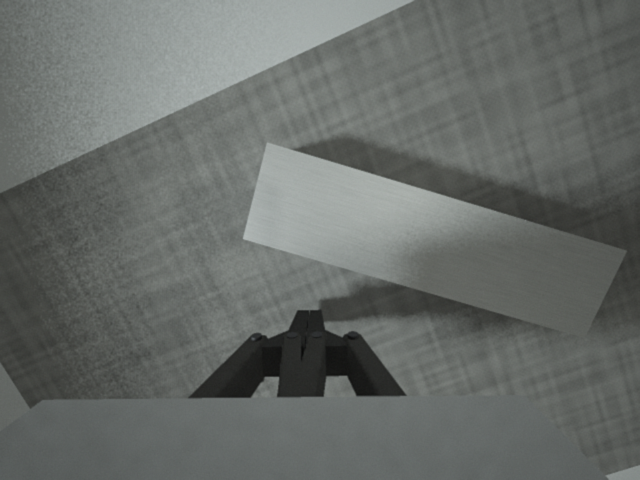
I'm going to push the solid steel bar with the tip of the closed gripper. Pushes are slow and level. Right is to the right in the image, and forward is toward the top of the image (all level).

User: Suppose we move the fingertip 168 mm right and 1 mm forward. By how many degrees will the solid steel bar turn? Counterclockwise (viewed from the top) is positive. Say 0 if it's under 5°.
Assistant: 0

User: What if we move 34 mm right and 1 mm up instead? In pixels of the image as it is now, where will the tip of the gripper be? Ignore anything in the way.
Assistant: [373, 323]

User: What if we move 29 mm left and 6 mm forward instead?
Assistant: [256, 310]
